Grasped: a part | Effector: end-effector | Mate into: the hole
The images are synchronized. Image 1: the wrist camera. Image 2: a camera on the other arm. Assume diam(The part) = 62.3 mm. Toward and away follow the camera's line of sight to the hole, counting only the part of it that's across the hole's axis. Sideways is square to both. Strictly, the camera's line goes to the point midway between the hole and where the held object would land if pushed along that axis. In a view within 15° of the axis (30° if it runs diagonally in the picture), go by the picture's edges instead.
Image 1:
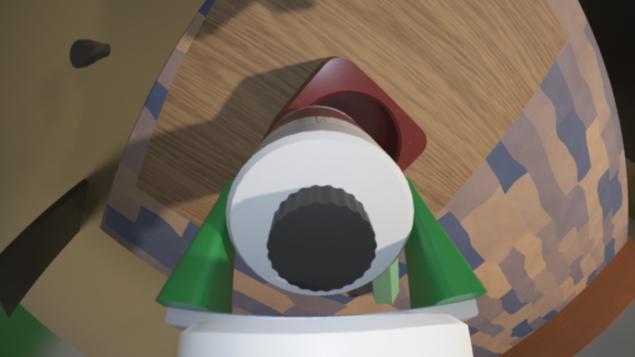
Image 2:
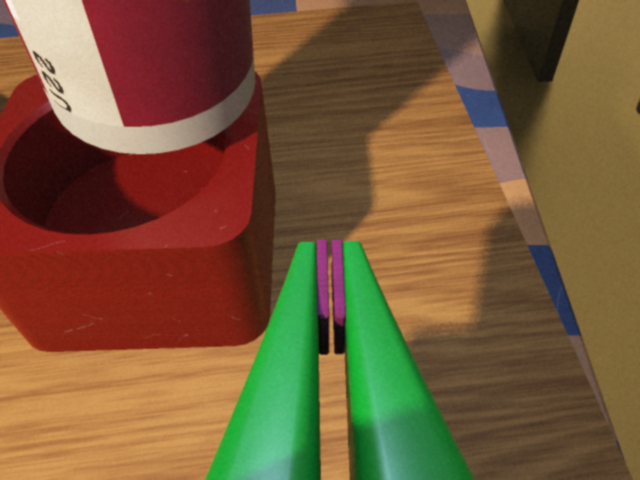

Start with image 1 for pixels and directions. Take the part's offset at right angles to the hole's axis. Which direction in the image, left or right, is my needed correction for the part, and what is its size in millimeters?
Right, 19.8 mm

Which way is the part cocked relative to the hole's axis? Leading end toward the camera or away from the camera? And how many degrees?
6° away

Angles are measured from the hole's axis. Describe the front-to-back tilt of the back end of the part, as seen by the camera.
Leaning toward the camera

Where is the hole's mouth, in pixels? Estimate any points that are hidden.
[347, 147]

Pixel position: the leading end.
[316, 157]

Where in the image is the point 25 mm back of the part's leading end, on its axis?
[317, 170]

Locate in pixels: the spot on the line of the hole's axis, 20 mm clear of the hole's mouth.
[351, 159]

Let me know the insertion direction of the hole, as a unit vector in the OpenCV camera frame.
[-0.01, -0.45, 0.89]

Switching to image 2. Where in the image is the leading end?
[156, 84]

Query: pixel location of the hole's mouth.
[115, 145]

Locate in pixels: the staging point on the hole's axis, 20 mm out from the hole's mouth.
[94, 93]

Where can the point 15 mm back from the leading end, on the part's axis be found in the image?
[146, 45]

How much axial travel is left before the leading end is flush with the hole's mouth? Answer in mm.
12.0 mm

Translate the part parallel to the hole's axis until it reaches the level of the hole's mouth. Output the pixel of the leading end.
[165, 115]

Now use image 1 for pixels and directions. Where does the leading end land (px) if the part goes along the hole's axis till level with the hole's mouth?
[316, 150]

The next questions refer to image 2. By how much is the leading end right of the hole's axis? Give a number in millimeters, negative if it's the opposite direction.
18.1

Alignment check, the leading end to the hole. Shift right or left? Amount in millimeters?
18.1 mm left

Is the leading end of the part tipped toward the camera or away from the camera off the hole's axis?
Away

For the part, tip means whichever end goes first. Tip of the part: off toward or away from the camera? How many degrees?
Away, 6°
